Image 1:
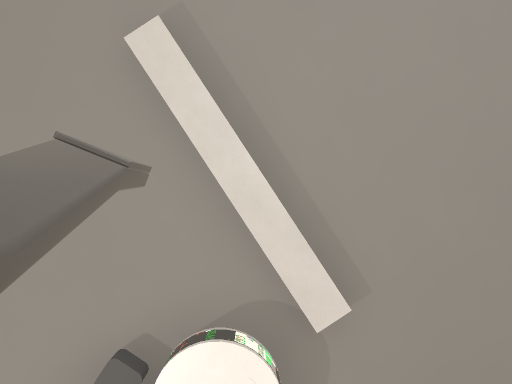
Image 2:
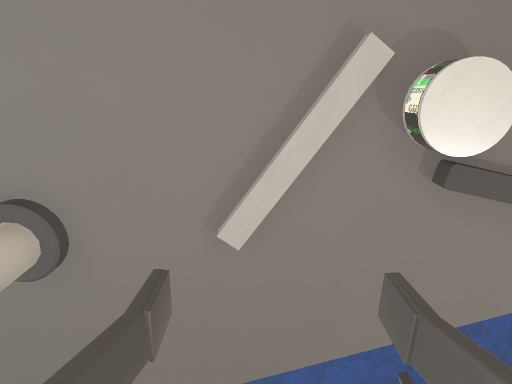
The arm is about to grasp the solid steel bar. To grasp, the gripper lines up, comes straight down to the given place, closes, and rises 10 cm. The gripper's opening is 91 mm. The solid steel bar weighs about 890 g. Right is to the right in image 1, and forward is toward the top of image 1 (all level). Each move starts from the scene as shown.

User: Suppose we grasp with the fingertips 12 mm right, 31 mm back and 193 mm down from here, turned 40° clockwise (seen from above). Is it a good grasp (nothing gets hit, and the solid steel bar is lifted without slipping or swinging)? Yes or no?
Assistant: Yes

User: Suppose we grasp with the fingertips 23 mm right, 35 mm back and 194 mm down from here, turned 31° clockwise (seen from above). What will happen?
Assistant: It's held firmly, and lifts cleanly.

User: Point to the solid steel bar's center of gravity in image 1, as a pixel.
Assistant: (237, 174)

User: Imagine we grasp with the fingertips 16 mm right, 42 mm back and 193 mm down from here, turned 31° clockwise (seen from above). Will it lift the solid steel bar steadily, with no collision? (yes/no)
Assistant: yes

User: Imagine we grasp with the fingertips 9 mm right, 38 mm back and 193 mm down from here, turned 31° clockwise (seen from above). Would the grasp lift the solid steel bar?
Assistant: Yes

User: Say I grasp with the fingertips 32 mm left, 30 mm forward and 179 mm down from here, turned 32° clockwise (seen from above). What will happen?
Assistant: The fingers miss it, and close on air.

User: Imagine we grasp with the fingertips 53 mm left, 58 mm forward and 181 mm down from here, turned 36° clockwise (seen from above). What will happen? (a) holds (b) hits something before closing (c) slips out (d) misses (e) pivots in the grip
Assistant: d

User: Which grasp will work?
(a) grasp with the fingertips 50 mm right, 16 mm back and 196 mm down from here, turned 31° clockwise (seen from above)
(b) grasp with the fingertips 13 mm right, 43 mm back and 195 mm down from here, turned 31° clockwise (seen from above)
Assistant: (b)

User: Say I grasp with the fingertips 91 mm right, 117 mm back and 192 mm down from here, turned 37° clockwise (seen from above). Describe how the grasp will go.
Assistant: It swings in the fingers, since they grip too far from its center of mass.

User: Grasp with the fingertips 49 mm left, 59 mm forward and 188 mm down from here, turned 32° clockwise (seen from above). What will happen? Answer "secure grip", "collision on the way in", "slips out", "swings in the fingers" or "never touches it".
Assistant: swings in the fingers

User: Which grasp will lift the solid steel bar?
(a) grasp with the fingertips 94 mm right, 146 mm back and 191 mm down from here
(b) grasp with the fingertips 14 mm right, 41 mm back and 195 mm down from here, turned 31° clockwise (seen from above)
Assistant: (b)
